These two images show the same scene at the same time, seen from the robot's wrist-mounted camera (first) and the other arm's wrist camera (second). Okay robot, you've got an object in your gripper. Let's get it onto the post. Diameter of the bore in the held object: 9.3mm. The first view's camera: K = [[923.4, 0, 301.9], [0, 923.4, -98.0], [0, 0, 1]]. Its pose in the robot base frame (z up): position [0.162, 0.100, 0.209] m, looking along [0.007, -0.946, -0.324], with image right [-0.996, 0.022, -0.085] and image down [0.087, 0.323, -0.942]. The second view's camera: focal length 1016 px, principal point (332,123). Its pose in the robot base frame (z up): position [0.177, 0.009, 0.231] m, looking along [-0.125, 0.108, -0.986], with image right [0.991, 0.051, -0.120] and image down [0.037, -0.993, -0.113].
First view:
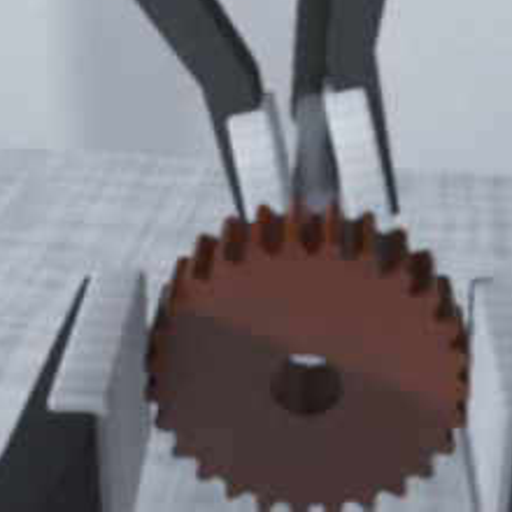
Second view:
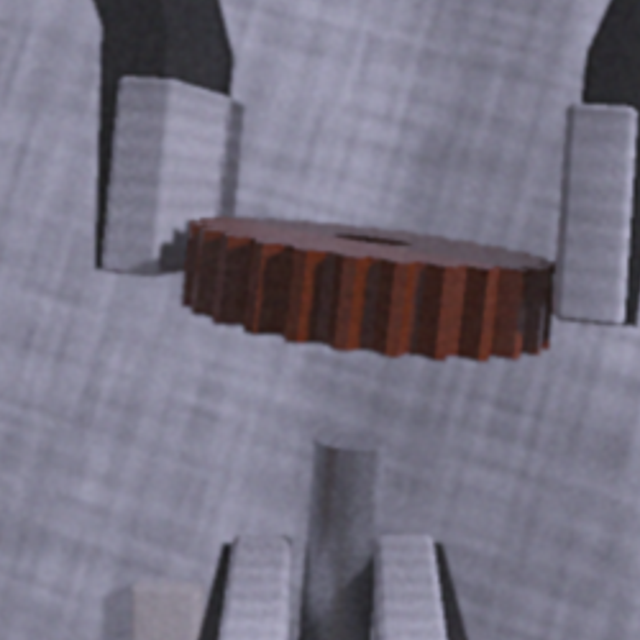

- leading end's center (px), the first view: (309,335)
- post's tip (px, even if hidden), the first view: (316,278)
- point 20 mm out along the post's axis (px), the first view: (315,380)
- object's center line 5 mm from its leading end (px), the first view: (307,362)
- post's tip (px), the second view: (349,440)
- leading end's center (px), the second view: (363,318)
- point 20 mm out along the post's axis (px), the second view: (363,269)
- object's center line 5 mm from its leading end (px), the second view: (368,275)
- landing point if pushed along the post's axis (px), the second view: (353,446)
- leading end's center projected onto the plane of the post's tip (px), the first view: (310,265)
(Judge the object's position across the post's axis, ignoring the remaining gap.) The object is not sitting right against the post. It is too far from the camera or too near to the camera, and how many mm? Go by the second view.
Too near to the camera, by 2.4 mm.
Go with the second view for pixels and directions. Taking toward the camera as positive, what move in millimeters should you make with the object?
-2.4 mm
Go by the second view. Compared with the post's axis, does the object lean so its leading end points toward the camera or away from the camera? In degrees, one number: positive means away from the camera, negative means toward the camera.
1.8
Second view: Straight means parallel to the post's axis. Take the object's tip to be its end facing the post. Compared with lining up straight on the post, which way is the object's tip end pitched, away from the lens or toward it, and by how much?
Away from the lens, 1.8°
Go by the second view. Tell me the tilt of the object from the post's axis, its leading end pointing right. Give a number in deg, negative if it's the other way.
-2.0
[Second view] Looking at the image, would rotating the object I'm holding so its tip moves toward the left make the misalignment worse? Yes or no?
Yes
